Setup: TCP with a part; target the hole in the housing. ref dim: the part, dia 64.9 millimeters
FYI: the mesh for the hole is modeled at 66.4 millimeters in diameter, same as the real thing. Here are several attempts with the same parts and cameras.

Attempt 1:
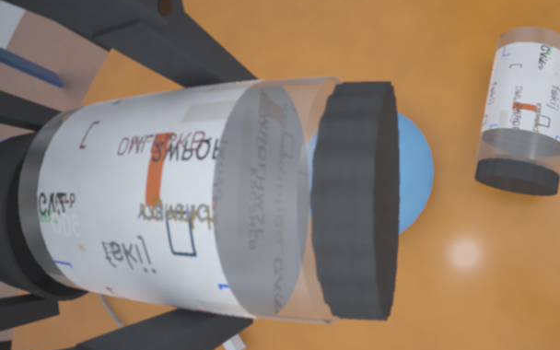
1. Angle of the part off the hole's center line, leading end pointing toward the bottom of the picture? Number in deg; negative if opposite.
0

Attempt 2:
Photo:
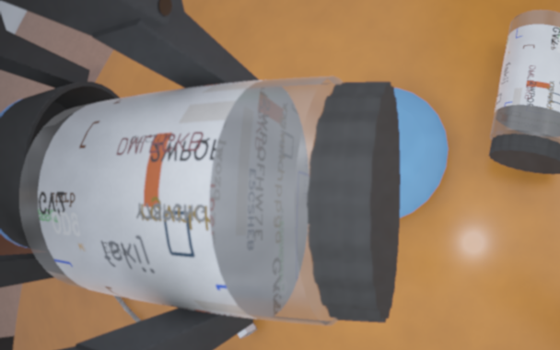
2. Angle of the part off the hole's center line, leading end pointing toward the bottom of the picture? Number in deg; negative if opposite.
0

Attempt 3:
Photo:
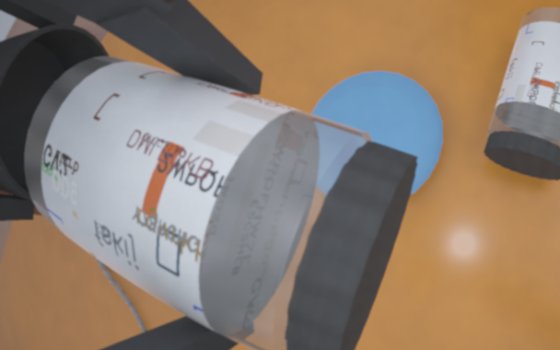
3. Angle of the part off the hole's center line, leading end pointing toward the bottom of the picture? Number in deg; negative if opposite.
-12

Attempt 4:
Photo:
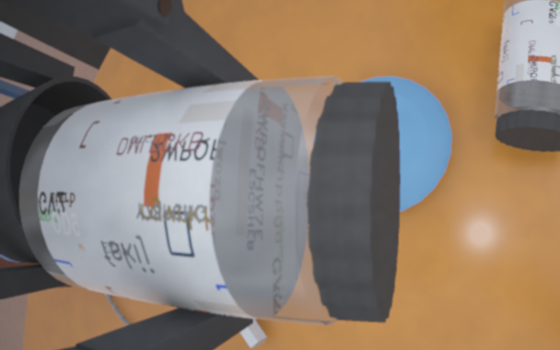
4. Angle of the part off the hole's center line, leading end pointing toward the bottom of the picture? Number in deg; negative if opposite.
-4

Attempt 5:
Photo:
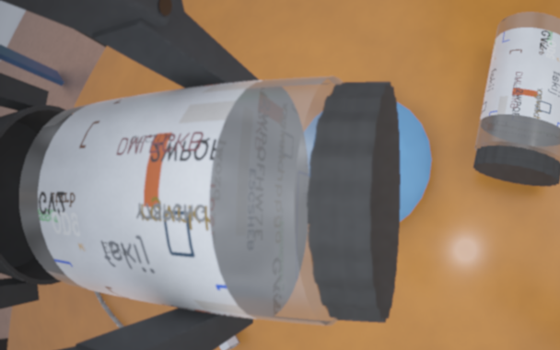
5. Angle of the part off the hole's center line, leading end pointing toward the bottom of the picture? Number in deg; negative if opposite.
0

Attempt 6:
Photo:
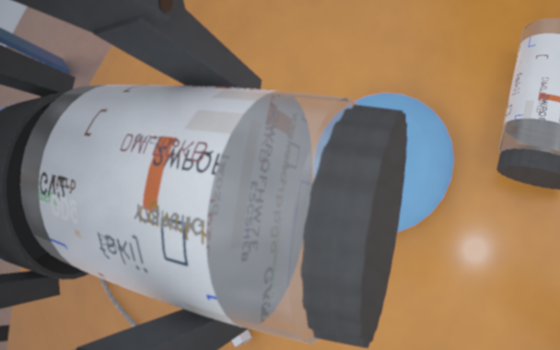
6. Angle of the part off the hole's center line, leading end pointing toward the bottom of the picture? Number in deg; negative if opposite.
-6

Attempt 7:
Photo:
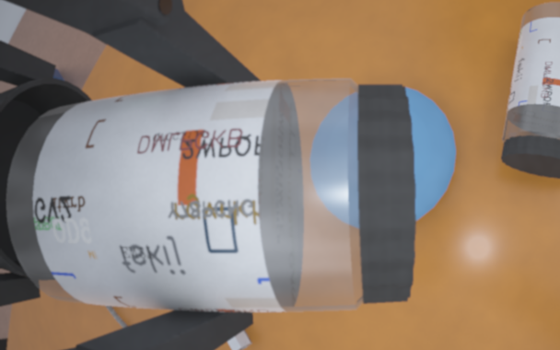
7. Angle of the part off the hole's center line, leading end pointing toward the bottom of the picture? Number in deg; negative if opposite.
+2

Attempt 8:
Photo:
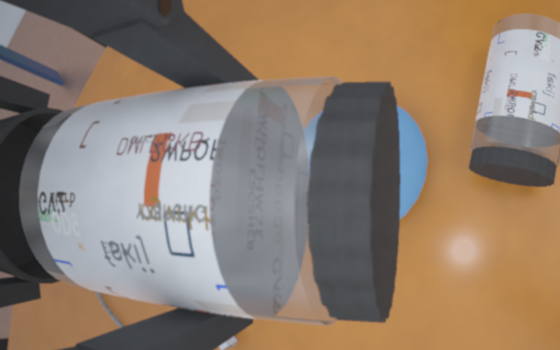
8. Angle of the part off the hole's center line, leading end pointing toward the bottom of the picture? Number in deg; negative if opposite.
0
